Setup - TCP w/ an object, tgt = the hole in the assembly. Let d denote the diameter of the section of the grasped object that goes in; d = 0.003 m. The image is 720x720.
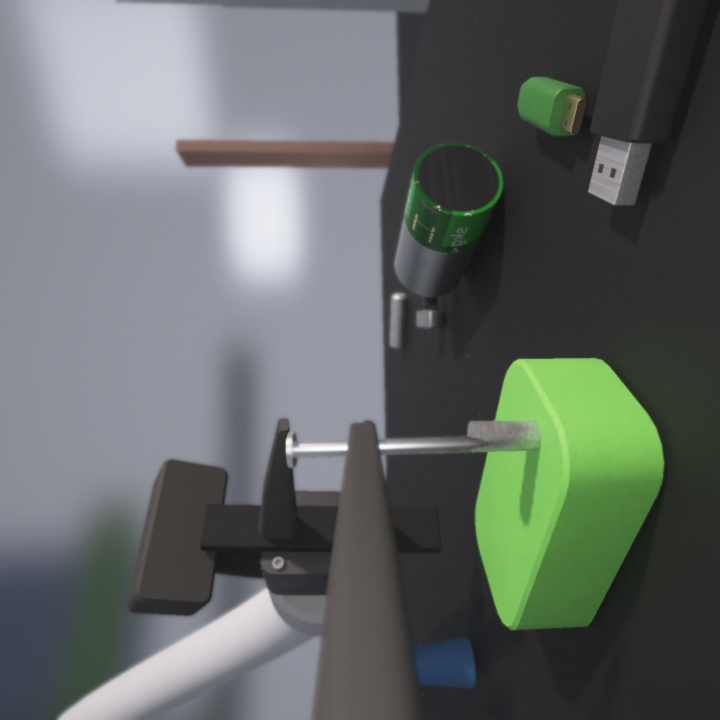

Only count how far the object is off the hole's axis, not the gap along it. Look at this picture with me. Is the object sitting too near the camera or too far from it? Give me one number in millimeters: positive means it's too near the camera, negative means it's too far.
+14.3 mm

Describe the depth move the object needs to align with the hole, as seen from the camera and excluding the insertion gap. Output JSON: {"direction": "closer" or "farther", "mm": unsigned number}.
{"direction": "farther", "mm": 14.3}

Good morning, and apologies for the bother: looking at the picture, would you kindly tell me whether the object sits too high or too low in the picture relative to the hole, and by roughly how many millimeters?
Too low, by 1.4 mm

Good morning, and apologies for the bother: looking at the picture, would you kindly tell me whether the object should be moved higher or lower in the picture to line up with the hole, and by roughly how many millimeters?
Higher, by 1.4 mm

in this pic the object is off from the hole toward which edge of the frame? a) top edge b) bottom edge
b

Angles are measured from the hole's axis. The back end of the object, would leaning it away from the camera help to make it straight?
No
